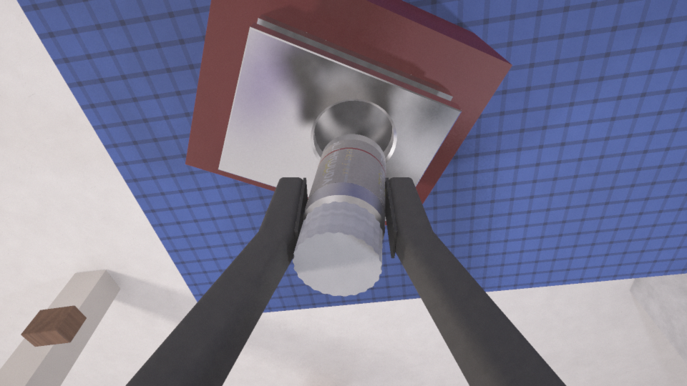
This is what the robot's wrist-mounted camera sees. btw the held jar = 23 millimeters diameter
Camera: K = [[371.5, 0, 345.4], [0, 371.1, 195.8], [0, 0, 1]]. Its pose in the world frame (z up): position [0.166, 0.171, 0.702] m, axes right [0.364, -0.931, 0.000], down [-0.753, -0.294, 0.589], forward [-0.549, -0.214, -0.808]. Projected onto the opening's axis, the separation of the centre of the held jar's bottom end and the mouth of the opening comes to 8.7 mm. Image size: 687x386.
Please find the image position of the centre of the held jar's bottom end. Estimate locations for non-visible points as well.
[353, 161]

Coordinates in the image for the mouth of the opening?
[353, 140]

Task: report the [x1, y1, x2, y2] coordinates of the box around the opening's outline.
[313, 101, 394, 174]

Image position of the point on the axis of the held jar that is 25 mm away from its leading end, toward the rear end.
[347, 201]

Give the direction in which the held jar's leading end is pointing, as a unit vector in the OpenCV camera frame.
[0.10, -0.57, 0.81]

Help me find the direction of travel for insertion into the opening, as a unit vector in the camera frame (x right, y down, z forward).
[0.00, -0.59, 0.81]

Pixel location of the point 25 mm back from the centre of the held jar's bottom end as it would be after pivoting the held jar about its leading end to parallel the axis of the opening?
[355, 203]

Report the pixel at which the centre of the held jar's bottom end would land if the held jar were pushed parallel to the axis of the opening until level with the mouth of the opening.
[353, 149]

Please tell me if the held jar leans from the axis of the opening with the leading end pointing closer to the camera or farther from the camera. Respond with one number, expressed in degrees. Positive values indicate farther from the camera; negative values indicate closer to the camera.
1

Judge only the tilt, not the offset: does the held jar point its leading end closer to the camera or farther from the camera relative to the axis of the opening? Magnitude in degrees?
1° farther

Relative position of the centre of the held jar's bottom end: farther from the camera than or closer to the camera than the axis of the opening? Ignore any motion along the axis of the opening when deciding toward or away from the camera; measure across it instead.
Farther

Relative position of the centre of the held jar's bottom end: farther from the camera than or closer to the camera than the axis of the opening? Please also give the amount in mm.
4 mm farther

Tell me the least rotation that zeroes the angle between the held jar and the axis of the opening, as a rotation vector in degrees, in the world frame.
[5, 1, 0]

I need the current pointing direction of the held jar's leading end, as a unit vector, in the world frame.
[0.02, -0.10, -1.00]

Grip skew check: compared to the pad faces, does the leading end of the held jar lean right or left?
Right

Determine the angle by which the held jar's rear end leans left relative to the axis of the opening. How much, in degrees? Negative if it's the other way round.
5

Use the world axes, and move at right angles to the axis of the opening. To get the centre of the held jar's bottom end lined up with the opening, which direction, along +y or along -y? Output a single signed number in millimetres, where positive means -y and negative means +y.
-1
